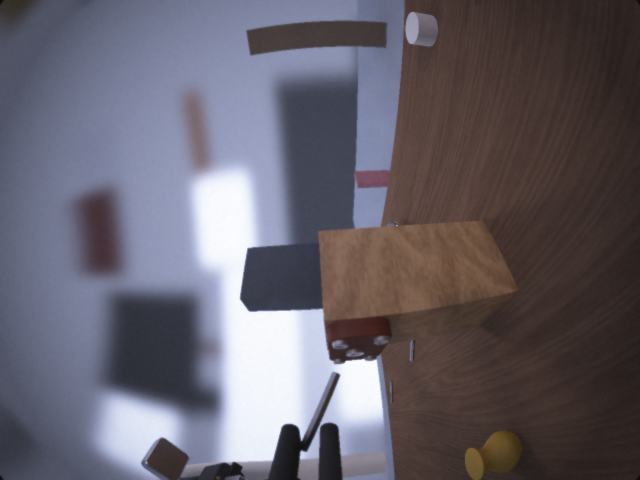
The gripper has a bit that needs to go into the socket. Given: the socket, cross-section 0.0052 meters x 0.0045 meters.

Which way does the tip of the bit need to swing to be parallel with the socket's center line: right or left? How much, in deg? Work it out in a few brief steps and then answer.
Tip at (336, 373)
30 mm back along its center line: (312, 429)
If it were straight, that would be at (340, 433)
The difference has a component of 28.1 px left
At about 2.23 px/mm, that's 28.1 / 2.23 = 12.6 mm
Its tail end leans asin(12.6 / 30) = 25° that way, so its tip points right
Answer: left, 25°

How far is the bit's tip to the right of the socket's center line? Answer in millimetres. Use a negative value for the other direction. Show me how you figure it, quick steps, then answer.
Tip at (336, 373), socket at (355, 354)
Gap along the axis ≈ 8.8 mm
Pushed straight in, it lands at (335, 355)
Its miss has a component of 19.9 px left
Scale that way ≈ 2.05 px/mm
Offset = 19.9 / 2.05 = 9.7 mm
Answer: -9.7

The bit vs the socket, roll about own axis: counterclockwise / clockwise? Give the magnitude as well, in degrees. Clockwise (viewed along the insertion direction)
Unclear from this view: somewhere between 33° clockwise and 12° counterclockwise. A closer look or another angle would help.
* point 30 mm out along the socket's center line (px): (361, 413)
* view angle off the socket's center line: 77°
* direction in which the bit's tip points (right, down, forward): [0.38, -0.72, 0.58]
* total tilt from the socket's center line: 25°
